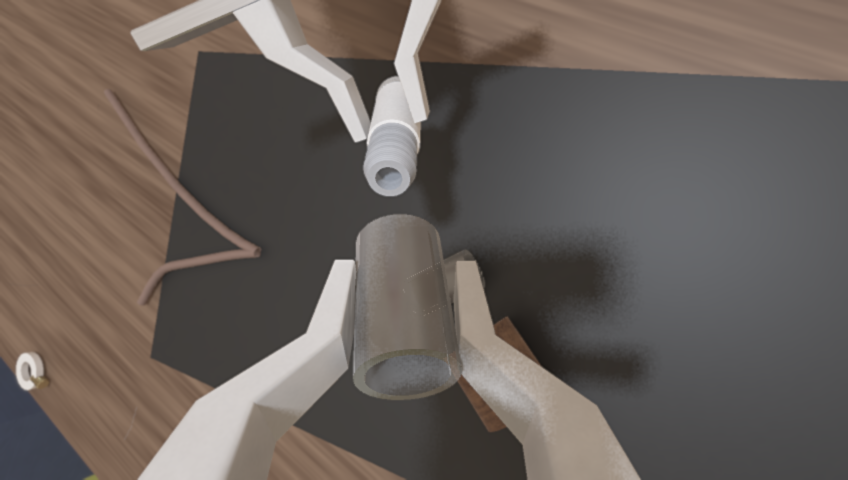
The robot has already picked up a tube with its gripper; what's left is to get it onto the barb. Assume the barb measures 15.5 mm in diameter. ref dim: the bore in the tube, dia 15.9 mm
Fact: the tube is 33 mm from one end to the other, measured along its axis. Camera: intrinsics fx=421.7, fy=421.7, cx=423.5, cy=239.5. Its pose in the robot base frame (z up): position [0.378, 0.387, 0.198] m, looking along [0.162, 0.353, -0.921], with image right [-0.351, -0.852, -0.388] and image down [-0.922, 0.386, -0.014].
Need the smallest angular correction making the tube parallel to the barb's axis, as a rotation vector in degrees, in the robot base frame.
[-2, 7, -2]
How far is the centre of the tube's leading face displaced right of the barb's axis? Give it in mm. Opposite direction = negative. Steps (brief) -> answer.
Leading end at [398, 244], barb at [388, 178]
Gap along the axis ≈ 27.3 mm
Pushed straight on, it lands at [403, 180]
Its miss has a component of 15.1 px right
Scale that way ≈ 3.52 px/mm
Offset = 15.1 / 3.52 = 4.3 mm
=> 4.3
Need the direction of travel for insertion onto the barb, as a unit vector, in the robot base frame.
[0.73, 0.00, -0.69]
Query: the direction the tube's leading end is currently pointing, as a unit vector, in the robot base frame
[0.81, 0.05, -0.59]
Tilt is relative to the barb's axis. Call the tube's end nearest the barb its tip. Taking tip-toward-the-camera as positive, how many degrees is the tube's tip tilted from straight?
4 degrees
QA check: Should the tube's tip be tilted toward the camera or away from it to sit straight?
The tip should be tilted 4° away from the camera.
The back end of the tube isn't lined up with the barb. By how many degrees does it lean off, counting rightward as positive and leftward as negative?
+7°
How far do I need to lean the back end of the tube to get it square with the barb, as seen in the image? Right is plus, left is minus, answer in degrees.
-7°
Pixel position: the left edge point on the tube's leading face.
[356, 243]
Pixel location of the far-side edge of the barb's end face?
[387, 195]
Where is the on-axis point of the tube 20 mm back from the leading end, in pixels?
[403, 315]
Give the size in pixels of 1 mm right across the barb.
3.5
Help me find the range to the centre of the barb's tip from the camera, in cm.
12.2 cm
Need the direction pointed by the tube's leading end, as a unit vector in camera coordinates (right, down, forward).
[-0.10, -0.72, 0.69]
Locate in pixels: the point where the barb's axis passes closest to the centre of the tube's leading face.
[380, 242]
